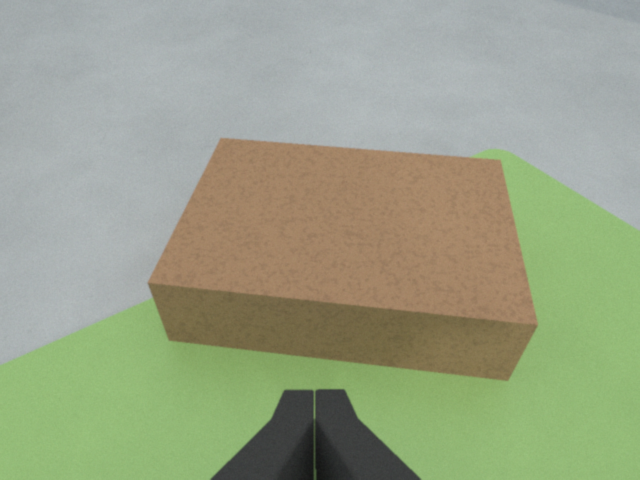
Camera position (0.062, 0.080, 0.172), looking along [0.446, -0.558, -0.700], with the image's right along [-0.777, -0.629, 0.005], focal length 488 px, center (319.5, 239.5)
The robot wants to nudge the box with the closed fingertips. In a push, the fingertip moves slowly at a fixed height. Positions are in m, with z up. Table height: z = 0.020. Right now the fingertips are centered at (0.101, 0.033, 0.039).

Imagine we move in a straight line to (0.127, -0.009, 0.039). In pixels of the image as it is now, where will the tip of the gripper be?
(332, 290)

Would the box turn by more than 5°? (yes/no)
no

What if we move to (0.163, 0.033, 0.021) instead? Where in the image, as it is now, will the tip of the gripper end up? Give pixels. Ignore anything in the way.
(184, 344)

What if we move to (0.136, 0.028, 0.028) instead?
(243, 365)

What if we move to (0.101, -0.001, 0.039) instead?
(381, 344)

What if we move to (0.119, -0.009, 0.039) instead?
(350, 300)

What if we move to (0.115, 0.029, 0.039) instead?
(286, 386)
